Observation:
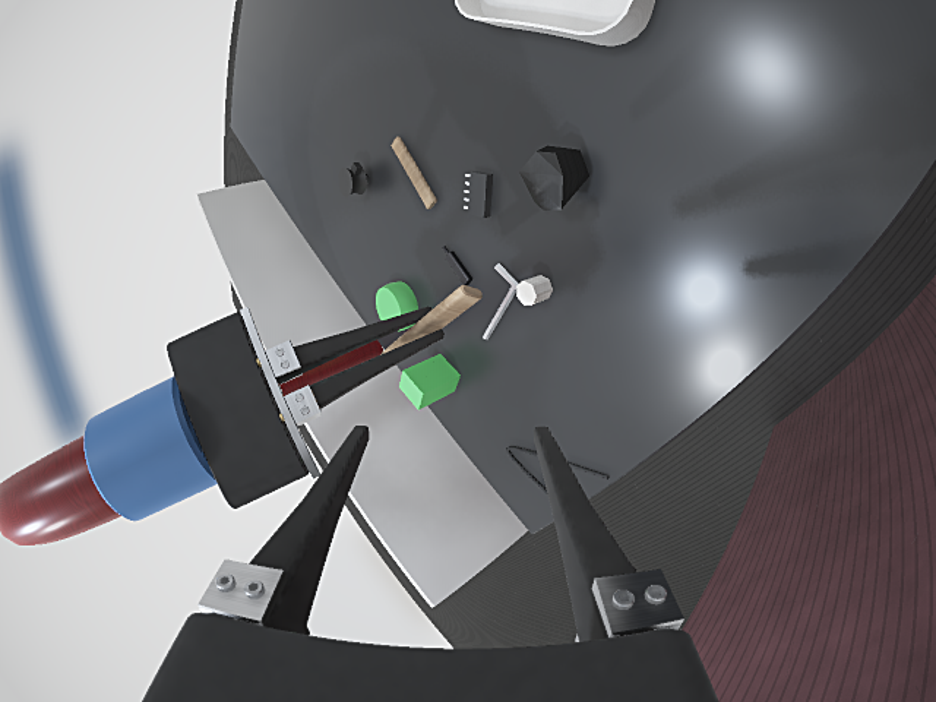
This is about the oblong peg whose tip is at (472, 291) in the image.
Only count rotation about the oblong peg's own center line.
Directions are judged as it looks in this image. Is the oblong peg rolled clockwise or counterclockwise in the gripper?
Clockwise
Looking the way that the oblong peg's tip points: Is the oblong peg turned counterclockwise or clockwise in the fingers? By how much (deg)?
24.4° counterclockwise
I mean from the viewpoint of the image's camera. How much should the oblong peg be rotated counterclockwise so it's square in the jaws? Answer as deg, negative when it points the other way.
24.4
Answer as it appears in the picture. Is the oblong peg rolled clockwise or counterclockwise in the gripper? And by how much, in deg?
24.4° clockwise
